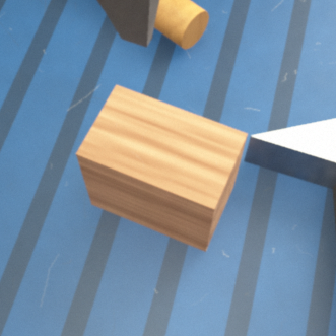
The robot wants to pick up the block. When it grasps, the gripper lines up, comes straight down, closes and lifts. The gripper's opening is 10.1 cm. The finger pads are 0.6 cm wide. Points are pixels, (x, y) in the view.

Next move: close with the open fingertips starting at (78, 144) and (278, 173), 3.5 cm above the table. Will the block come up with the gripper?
Yes
